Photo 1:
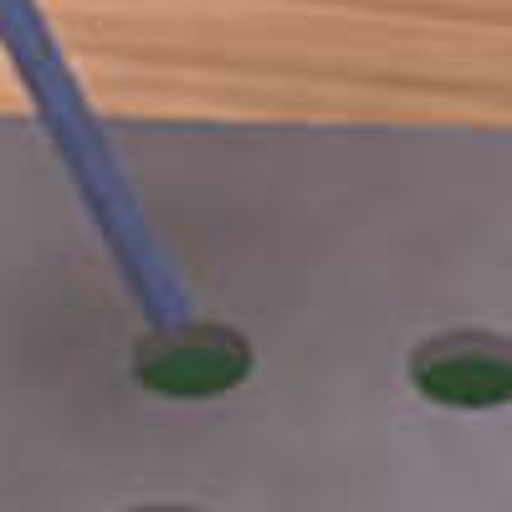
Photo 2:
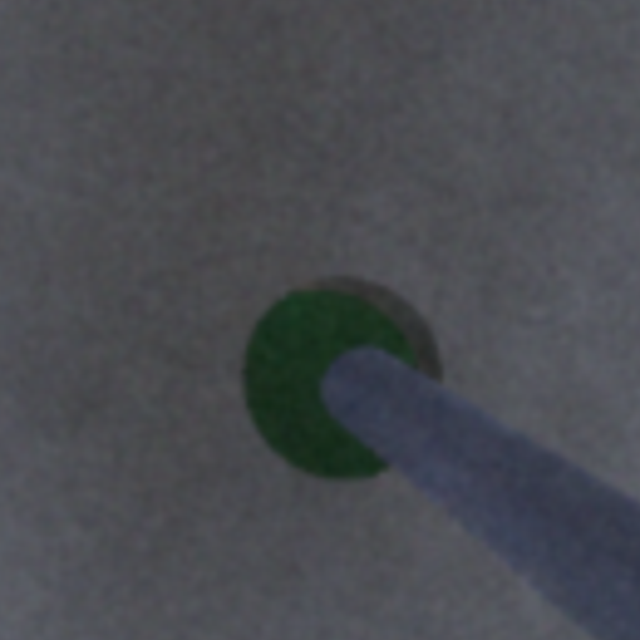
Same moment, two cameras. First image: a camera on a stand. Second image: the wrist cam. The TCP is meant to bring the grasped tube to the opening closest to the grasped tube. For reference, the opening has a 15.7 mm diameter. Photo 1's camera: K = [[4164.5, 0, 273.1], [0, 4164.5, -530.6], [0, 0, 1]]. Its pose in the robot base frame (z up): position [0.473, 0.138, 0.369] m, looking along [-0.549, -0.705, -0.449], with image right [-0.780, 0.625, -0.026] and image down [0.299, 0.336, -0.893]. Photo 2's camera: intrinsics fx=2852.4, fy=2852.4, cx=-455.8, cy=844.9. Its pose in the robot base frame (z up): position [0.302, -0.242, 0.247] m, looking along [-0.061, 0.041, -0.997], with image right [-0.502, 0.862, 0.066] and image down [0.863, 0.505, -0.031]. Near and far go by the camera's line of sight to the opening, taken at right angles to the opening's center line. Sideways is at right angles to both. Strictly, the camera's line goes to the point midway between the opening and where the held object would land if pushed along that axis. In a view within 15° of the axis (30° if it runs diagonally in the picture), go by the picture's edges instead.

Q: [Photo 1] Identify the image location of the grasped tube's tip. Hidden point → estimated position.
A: [169, 310]
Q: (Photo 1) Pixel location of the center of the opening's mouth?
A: [191, 358]
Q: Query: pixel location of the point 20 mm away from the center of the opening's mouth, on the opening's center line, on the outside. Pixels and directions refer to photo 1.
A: [185, 228]
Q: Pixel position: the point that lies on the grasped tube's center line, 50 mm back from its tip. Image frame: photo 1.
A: [28, 41]
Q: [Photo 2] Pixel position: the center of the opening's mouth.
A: [343, 378]
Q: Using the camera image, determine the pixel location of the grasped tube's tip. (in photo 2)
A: [363, 388]
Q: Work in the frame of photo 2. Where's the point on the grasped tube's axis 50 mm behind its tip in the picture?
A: [482, 472]
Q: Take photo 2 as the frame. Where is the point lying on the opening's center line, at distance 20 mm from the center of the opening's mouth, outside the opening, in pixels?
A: [443, 322]
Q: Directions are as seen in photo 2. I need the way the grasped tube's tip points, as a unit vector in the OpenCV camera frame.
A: [0.14, -0.25, 0.96]
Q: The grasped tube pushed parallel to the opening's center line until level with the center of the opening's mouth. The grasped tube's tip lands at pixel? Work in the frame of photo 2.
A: [322, 410]
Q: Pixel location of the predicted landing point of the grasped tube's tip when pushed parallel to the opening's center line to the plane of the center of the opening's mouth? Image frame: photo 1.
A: [172, 367]
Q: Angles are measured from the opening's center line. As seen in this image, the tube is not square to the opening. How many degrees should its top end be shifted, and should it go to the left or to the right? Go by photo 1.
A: 17 degrees, to the right
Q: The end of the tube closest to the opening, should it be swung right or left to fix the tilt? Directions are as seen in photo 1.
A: It should be swung left.
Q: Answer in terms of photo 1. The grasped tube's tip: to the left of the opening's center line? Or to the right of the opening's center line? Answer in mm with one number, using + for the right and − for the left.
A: -2
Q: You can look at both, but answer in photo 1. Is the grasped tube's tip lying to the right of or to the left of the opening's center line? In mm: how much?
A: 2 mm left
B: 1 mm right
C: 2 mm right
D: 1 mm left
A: A
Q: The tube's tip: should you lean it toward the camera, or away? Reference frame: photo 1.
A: toward
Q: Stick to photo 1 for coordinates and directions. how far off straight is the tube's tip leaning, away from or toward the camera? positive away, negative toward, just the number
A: +10°
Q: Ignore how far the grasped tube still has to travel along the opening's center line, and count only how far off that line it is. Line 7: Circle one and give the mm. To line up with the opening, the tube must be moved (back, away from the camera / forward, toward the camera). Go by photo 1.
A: Back, away from the camera, 2 mm
